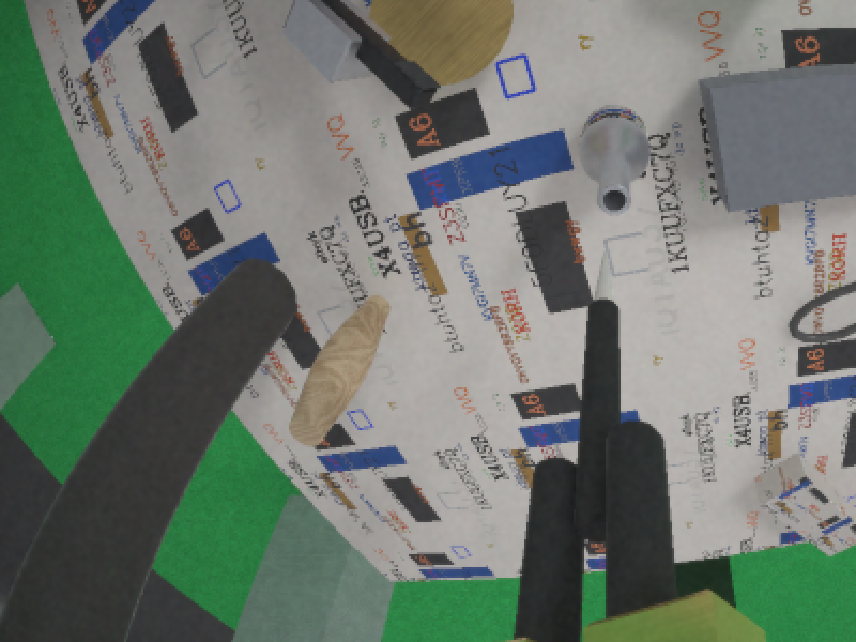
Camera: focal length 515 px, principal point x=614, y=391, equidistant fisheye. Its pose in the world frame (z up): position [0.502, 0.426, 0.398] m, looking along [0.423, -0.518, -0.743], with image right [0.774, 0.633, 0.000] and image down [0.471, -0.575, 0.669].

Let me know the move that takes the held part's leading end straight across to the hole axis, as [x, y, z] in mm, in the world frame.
[-8.3, 15.2, 0.0]
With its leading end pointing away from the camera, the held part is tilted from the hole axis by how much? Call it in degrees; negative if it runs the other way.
0
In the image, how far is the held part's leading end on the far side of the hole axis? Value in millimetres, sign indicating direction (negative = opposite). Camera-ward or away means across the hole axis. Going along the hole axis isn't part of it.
17
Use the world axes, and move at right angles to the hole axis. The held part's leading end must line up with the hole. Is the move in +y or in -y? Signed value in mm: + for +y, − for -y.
15
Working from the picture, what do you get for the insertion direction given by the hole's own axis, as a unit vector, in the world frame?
[0.00, 0.00, -1.00]
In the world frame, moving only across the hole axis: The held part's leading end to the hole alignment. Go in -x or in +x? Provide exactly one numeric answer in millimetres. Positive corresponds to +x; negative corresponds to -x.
-8
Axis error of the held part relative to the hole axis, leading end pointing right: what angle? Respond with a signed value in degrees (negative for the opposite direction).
0
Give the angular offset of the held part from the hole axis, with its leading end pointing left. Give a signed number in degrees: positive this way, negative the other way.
0
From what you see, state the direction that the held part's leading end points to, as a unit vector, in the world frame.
[0.00, 0.00, -1.00]
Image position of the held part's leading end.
x=605, y=253
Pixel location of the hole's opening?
x=614, y=200
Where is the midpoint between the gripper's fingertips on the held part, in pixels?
x=597, y=453
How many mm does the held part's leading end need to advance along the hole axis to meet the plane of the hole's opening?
8 mm
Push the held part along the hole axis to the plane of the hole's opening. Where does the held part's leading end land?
x=605, y=243
